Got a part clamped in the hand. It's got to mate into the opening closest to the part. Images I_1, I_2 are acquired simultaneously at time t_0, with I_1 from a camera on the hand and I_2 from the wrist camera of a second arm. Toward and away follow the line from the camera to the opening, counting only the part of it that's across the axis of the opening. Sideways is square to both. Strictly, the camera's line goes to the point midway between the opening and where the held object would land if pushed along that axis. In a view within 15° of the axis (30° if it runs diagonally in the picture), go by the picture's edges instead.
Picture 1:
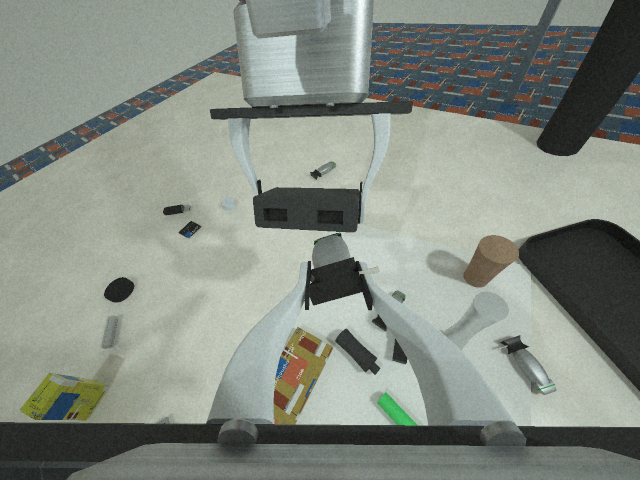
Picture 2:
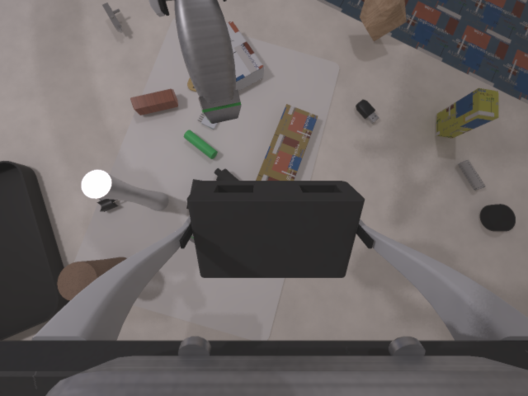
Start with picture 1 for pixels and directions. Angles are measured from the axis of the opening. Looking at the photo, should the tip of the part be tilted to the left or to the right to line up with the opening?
To the right.
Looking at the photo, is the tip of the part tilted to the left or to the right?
To the left.
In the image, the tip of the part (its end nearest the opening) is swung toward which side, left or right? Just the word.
left
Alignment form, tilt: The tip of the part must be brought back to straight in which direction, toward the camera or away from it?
The tip must be brought back 4° toward the camera.
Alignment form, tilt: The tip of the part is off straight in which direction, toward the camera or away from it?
The tip is off straight by 4° away from the camera.
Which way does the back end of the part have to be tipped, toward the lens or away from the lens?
Away from the lens
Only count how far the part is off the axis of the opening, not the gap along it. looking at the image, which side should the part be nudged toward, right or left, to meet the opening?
left
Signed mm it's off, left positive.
-5.4 mm
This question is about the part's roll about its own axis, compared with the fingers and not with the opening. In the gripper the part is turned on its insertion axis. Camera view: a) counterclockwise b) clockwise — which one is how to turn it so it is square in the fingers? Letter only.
b
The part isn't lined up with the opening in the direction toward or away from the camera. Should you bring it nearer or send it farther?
Nearer
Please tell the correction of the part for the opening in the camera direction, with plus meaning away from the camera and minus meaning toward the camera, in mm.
-3.8 mm
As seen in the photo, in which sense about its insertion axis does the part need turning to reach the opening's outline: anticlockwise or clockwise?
clockwise
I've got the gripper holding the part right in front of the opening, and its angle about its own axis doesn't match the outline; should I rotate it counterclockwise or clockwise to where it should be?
Rotate it 18° clockwise.
